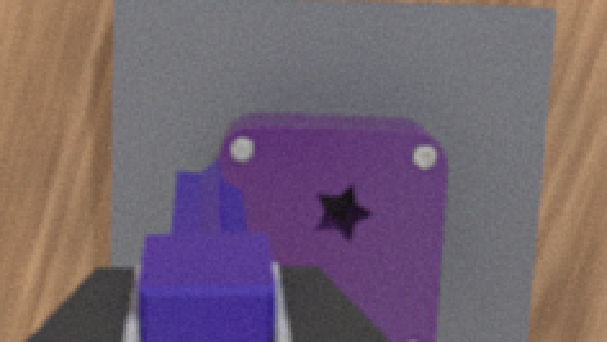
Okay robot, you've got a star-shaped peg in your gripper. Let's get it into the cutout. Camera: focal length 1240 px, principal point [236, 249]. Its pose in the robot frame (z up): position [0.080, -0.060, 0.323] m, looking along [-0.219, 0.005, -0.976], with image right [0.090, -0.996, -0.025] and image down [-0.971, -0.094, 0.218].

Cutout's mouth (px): [342, 213]
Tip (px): [206, 191]
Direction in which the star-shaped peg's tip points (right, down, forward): [-0.02, -0.30, 0.95]
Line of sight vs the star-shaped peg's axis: 15°
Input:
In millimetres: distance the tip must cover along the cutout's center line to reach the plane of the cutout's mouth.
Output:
Unclear from nearly end-on: roughly 14 to 43 mm. A side view would help.
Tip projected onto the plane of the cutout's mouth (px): [215, 161]
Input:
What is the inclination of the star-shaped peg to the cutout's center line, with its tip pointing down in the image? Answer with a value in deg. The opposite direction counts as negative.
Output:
-5
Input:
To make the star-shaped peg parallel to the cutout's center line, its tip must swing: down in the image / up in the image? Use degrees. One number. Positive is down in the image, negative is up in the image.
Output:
+5
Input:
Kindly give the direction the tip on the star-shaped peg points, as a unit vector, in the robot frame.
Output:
[0.08, 0.06, -1.00]
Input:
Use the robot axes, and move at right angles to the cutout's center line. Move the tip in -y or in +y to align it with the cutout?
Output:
-y
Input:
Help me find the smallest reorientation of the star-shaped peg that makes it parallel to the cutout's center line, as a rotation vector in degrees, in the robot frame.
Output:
[-3, 5, 0]
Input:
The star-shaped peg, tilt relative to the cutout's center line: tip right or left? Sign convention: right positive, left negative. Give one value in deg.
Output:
-3
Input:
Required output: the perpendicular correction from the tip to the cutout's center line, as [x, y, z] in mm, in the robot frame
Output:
[-9.0, -29.2, 0.0]
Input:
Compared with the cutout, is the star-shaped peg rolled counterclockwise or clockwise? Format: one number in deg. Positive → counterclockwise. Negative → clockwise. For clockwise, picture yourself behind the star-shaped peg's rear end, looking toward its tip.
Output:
+2
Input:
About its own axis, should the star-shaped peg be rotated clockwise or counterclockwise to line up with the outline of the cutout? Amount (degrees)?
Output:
2° clockwise
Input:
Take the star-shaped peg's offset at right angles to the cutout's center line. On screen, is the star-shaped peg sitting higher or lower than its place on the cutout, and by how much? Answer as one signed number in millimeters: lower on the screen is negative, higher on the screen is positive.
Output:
+11.6 mm
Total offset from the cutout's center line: 30.5 mm
